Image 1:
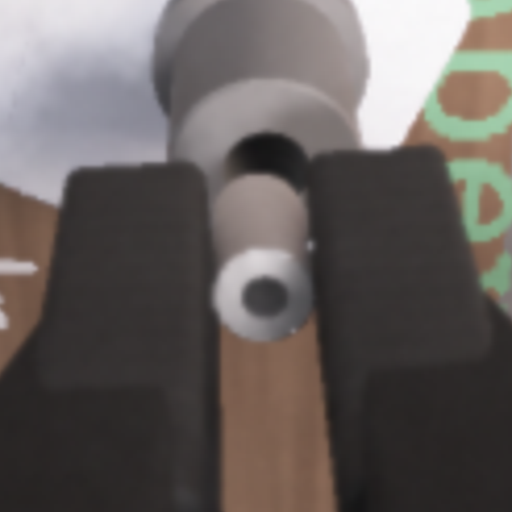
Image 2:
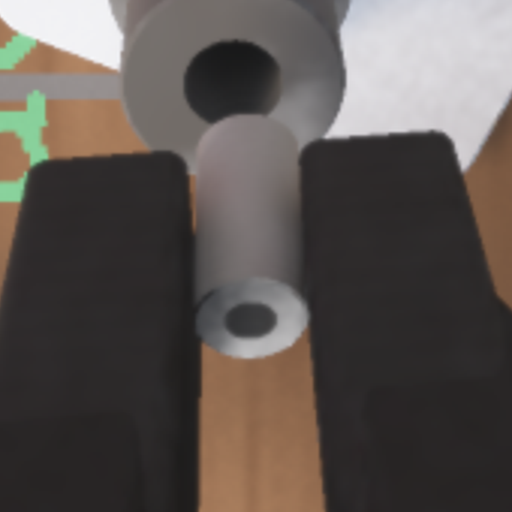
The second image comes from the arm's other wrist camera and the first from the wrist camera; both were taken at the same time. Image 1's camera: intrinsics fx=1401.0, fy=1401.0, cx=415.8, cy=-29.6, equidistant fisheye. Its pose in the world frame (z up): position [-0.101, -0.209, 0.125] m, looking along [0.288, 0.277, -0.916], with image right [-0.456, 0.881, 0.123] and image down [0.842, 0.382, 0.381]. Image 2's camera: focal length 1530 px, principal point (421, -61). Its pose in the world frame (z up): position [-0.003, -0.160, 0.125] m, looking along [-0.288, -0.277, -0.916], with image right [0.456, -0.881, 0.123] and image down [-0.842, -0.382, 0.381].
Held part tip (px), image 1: (257, 216)
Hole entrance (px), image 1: (266, 170)
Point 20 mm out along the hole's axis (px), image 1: (275, 316)
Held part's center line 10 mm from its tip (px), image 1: (262, 268)
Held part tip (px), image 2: (248, 152)
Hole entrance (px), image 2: (233, 84)
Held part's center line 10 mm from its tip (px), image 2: (249, 261)
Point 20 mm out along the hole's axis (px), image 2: (236, 241)
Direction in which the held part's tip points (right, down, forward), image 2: [-0.10, -0.55, 0.83]
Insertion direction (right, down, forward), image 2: [-0.12, -0.38, 0.92]
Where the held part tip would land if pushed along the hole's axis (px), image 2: (245, 94)
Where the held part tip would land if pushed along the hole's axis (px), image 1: (255, 161)
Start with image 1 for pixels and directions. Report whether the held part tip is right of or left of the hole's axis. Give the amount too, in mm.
Left, 0.9 mm
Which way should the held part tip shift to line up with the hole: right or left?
Right
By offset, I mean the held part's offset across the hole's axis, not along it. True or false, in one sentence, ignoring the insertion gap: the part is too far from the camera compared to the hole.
False, it is not too far from the camera.
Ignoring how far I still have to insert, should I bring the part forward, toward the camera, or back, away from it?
I should bring it back.
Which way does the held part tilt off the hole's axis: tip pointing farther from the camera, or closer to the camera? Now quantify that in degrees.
Farther, 11°
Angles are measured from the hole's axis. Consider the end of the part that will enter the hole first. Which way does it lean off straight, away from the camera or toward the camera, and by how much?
Away from the camera, 11°
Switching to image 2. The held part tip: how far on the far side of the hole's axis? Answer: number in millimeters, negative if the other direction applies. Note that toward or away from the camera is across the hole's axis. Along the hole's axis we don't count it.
0.8
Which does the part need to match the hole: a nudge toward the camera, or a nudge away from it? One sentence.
It needs a nudge toward the camera.
